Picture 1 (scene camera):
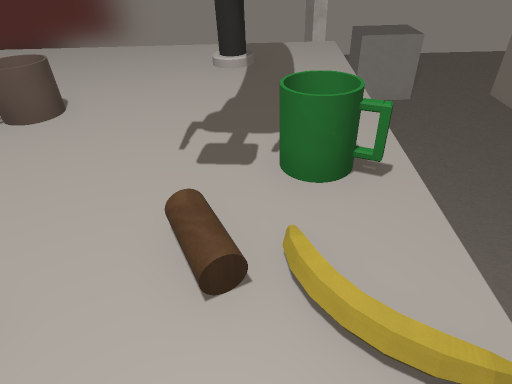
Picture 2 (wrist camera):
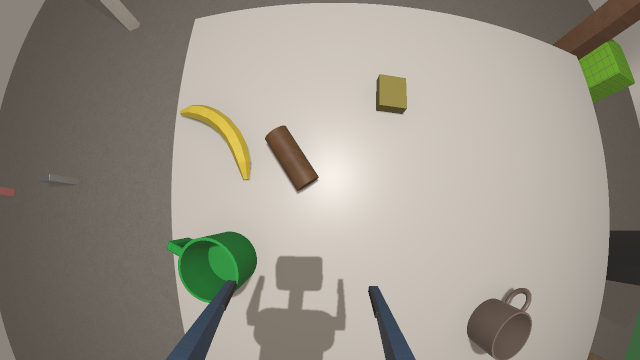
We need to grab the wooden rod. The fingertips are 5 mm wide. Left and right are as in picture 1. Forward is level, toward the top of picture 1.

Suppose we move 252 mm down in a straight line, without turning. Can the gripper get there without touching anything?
No
